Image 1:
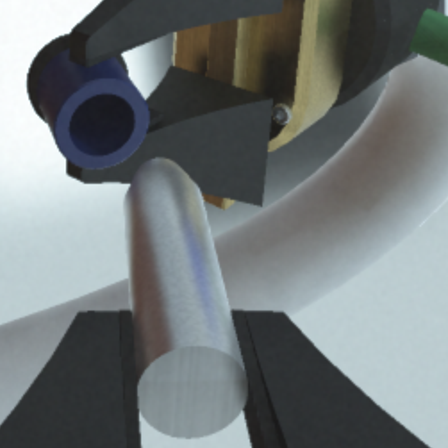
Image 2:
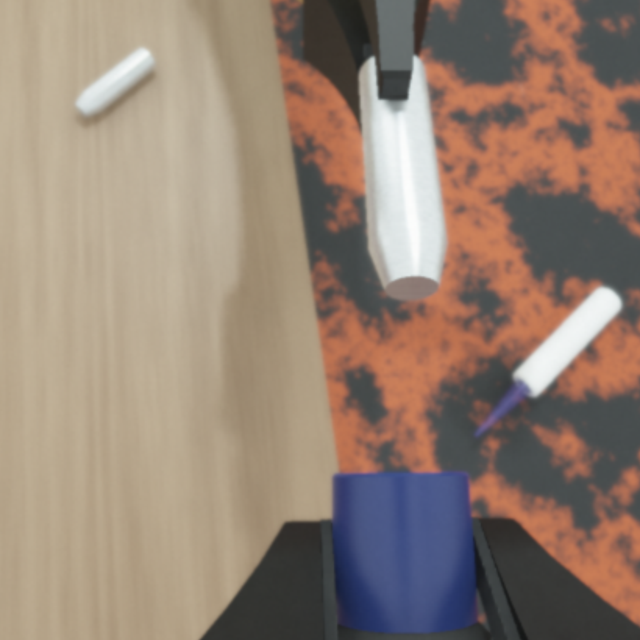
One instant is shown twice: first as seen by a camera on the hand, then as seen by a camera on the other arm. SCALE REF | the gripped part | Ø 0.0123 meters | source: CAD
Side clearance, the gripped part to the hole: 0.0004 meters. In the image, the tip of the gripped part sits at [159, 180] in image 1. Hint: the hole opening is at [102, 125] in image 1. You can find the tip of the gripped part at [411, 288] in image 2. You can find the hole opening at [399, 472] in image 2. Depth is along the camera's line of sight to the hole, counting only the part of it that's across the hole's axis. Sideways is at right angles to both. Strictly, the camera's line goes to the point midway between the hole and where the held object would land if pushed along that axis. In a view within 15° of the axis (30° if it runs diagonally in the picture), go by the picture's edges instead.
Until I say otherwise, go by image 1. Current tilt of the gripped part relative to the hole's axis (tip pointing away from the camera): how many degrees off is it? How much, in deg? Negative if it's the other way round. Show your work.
Tip at [159, 180]
30 mm back along its center line: [178, 306]
If it were straight, that would be at [233, 300]
The difference has a component of 21.0 px nearer to the camera
At about 6.13 px/mm, that's 21.0 / 6.13 = 3.4 mm
Its tail end leans asin(3.4 / 30) = 7° that way, so its tip points further from the camera
So: +7

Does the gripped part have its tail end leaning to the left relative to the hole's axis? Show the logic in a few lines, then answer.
Tip at [159, 180]
30 mm back along its center line: [178, 306]
If it were straight, that would be at [233, 300]
The difference has a component of 49.9 px to the left
At about 8.01 px/mm, that's 49.9 / 8.01 = 6.2 mm
Its tail end leans asin(6.2 / 30) = 12° that way, so its tip points to the right
So: Yes

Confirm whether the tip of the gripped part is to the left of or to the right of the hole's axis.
Right
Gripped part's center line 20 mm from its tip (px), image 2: [402, 180]
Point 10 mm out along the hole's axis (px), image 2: [397, 398]
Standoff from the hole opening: 25.6 mm
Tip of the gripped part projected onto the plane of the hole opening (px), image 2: [420, 472]
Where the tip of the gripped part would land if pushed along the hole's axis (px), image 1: [116, 111]
